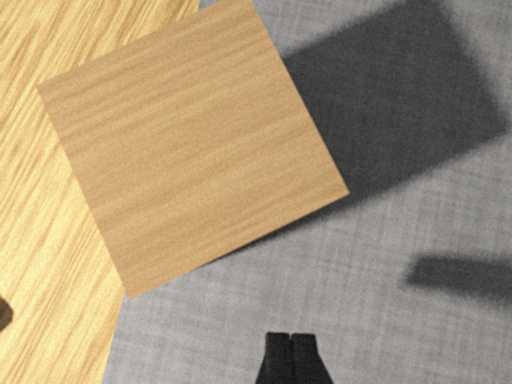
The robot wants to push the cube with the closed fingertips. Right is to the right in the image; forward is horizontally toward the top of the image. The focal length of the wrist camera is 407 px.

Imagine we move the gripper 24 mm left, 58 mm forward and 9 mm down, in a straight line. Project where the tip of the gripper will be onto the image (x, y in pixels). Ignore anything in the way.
(210, 152)

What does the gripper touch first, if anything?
The cube
